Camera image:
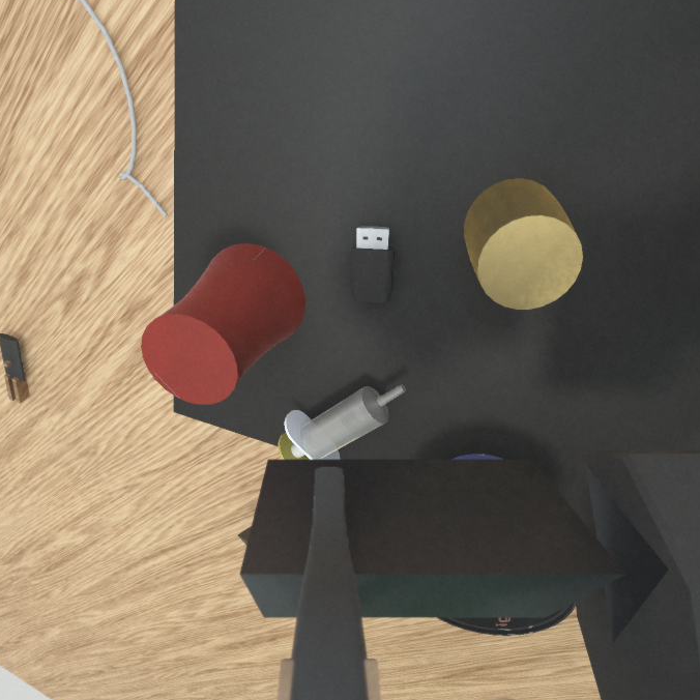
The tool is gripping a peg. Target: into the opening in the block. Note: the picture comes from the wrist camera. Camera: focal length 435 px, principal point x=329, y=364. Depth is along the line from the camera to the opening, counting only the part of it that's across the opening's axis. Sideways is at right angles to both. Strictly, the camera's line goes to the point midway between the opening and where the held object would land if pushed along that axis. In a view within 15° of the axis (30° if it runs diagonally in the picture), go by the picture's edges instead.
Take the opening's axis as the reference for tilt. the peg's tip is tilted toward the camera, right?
no
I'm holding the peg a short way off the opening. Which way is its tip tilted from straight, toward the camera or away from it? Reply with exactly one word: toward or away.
away
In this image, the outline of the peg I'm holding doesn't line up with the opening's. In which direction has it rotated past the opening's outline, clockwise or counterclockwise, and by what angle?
Clockwise, 7°.
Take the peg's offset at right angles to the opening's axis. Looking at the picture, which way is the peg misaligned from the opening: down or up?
Up
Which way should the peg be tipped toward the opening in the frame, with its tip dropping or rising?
dropping
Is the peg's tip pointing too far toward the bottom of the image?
No
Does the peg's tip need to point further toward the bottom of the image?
Yes
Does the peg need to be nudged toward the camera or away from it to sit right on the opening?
Toward it
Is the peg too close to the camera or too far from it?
Too far
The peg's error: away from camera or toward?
Away from the camera.
